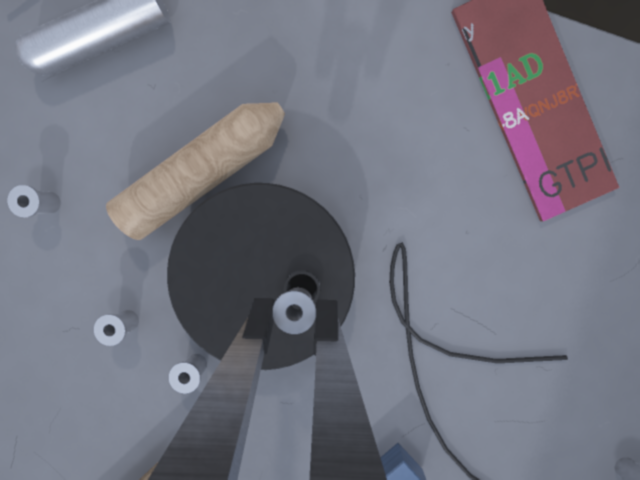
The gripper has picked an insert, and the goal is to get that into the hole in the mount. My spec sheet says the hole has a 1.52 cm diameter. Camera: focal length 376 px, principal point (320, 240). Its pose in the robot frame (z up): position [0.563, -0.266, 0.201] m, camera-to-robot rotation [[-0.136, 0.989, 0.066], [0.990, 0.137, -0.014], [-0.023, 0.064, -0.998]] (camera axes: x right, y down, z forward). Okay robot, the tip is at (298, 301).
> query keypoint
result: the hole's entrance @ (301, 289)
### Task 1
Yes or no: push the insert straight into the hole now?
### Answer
Yes. It's lined up and straight, so slide it straight in.
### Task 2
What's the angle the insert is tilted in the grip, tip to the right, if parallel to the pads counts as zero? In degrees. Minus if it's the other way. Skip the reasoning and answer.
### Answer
0
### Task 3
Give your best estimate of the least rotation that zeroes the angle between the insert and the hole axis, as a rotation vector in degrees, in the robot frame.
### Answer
[0, 0, 0]
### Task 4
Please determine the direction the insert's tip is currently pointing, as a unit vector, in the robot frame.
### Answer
[0.00, 0.00, -1.00]
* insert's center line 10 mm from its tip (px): (296, 307)
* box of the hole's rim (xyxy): [286, 273, 317, 304]
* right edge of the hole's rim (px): (317, 289)
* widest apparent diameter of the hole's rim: 31 px
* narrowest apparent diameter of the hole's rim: 31 px
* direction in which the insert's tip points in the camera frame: [0.02, -0.06, 1.00]
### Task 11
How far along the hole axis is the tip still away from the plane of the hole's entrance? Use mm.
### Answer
Unclear when looking along the axis: about 13 to 32 mm. A side view would help.
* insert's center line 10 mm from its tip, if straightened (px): (296, 307)
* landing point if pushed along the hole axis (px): (301, 291)
